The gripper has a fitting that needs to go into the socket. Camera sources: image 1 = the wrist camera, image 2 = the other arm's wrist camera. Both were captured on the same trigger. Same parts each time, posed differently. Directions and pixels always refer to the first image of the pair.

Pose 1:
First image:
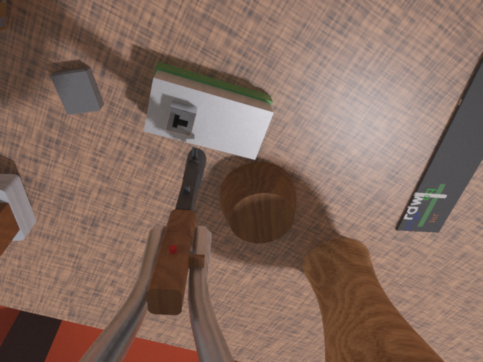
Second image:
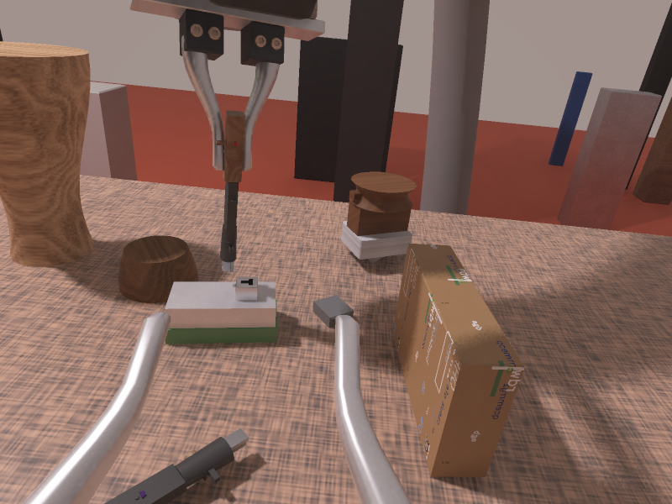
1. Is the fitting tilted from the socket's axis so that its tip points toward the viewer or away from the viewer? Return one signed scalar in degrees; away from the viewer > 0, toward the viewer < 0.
4

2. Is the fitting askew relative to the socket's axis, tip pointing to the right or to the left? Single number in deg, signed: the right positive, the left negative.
4

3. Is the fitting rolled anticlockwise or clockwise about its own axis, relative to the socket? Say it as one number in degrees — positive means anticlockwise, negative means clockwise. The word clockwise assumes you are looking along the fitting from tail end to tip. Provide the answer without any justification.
13
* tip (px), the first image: (198, 151)
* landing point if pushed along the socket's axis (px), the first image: (198, 151)
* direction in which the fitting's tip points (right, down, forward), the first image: [-0.02, -0.49, 0.87]

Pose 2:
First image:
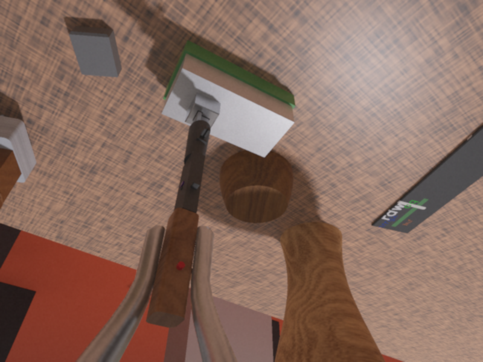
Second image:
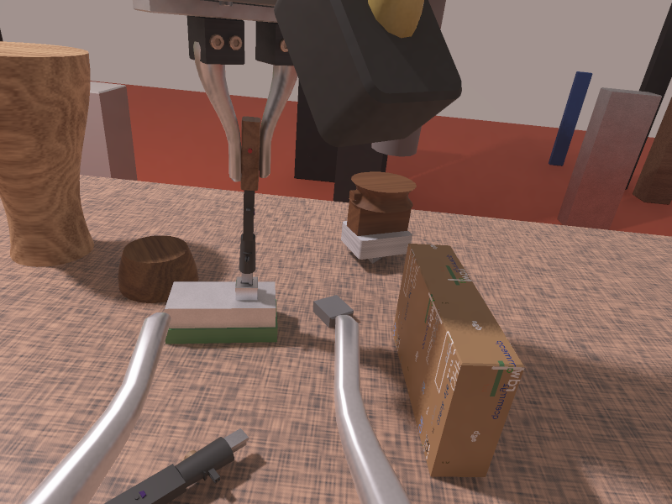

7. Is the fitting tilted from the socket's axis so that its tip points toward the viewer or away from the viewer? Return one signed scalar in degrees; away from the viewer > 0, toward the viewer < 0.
2

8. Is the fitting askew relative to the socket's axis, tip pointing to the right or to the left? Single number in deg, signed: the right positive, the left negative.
1

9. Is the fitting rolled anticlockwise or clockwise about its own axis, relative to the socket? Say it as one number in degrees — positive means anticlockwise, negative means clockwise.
-1
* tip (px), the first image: (201, 118)
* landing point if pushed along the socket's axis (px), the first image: (201, 118)
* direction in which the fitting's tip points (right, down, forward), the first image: [0.02, -0.72, 0.69]
